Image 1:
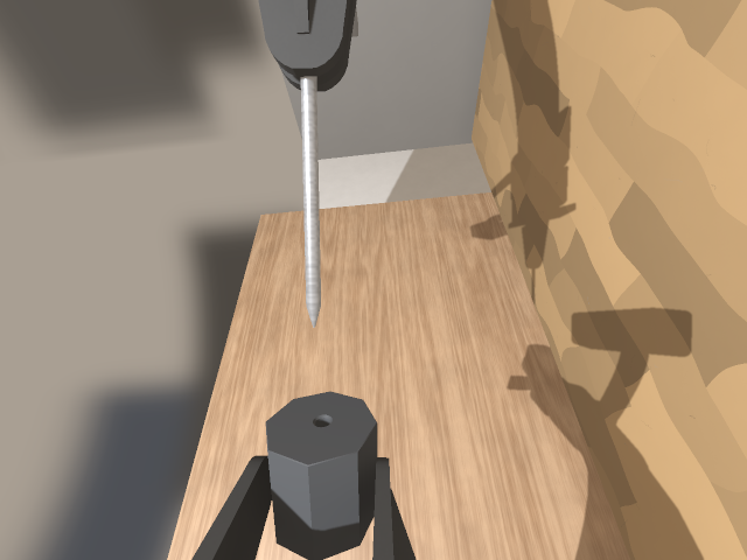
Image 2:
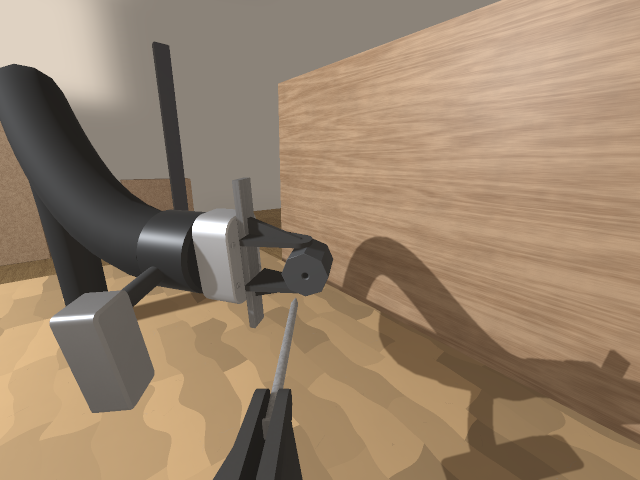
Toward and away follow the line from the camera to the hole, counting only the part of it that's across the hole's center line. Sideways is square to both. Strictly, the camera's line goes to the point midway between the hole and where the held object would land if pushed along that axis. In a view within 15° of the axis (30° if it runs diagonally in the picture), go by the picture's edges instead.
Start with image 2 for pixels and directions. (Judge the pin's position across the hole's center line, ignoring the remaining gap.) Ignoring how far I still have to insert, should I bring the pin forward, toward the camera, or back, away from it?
I should bring it back.
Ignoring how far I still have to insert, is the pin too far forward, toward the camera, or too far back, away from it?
It's too far forward.
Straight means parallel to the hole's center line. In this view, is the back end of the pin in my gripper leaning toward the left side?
No
